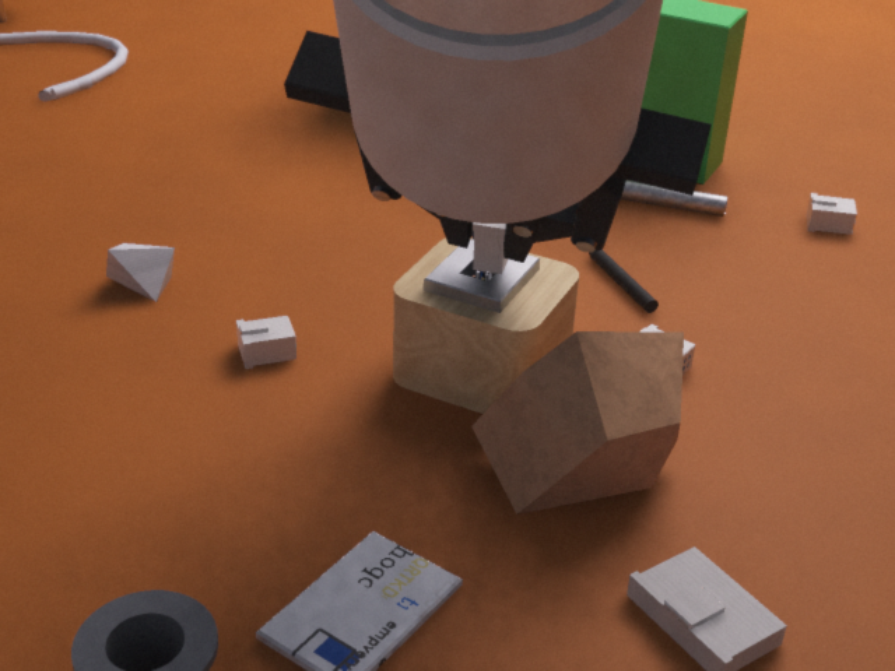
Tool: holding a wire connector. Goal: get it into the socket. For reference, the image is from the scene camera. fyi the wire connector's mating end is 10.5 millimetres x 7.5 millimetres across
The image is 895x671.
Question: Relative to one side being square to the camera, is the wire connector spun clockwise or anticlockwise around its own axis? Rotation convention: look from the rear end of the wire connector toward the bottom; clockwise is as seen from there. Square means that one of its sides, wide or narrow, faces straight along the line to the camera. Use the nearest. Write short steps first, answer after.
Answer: Across its bottom, its midline runs from (478, 259) to (506, 264)
Square to the camera, that would run from (477, 261) to (507, 262)
So it's rolled about 12° clockwise
=> Clockwise
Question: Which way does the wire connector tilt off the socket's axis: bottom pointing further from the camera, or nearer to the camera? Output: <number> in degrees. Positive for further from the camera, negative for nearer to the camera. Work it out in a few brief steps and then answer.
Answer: If it were straight, the wire connector would be seen about 60° from end-on
It's seen about 57° from end-on
Its rear end leans 60 - 57 = 3° nearer to the camera, so its bottom points further from the camera
=> +3
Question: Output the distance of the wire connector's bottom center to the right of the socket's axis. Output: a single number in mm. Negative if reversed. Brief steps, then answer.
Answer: Bottom at (492, 262), socket at (482, 267)
Gap along the axis ≈ 2.5 mm
Pushed straight in, it lands at (491, 270)
Its miss has a component of 9.1 px to the right
Scale that way ≈ 3.91 px/mm
Offset = 9.1 / 3.91 = 2.3 mm
=> +2.3
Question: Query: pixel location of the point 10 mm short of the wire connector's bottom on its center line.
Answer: (493, 228)
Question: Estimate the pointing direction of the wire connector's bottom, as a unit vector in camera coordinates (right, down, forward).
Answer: [-0.01, 0.80, 0.59]
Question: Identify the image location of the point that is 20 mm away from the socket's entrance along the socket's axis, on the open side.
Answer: (486, 198)
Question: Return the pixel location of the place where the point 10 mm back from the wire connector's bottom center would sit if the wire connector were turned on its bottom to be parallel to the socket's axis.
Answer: (494, 227)
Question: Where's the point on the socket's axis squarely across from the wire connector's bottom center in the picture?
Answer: (483, 259)
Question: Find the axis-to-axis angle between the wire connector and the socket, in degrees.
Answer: 3°
